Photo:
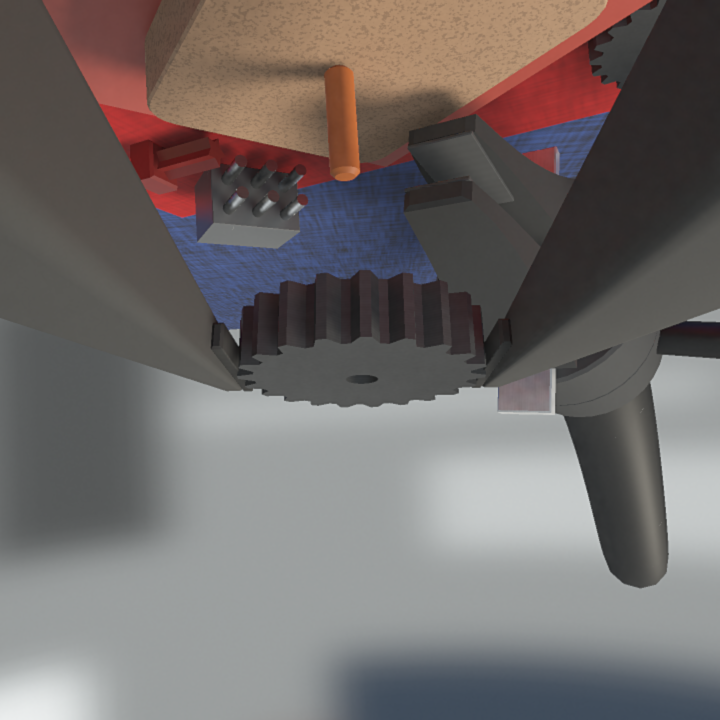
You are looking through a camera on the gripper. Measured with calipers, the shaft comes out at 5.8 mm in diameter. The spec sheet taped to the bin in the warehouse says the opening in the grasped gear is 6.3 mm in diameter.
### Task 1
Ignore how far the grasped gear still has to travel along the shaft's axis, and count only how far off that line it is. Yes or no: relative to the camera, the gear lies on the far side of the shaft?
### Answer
Yes
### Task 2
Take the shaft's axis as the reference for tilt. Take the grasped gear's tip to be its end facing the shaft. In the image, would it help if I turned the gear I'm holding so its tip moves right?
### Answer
No
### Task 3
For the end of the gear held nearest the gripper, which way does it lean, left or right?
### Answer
left
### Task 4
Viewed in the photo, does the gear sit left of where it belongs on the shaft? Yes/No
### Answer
No
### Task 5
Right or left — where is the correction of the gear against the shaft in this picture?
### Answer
Left
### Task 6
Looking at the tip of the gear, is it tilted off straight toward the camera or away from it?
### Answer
Away
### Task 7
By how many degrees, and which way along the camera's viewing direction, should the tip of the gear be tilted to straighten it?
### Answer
14° toward the camera
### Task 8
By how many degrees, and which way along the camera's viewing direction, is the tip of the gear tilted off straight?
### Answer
14° away from the camera
